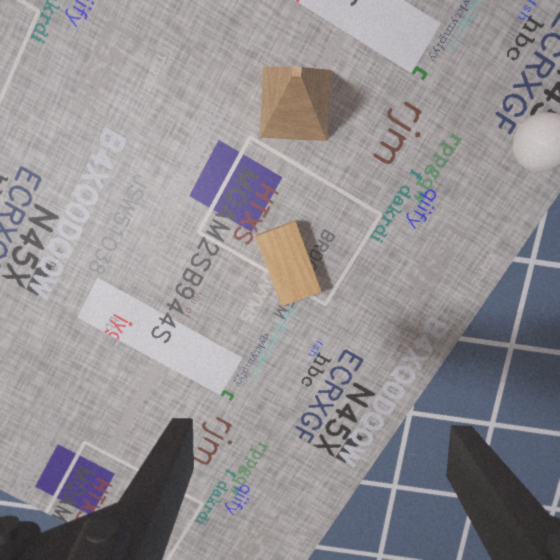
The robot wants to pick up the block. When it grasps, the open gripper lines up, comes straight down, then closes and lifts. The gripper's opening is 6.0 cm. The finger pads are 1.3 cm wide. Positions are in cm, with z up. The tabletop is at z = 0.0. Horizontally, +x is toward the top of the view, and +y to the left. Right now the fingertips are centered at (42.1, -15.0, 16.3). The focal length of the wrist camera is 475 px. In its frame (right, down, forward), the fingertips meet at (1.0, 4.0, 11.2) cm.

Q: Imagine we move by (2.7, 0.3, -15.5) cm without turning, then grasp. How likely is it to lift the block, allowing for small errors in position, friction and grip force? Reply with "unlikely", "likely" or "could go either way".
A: likely

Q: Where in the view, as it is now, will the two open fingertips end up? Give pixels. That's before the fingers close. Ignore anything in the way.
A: (243, 248) and (353, 250)

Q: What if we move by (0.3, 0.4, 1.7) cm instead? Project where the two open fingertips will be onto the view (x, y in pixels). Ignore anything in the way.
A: (156, 473) and (456, 482)
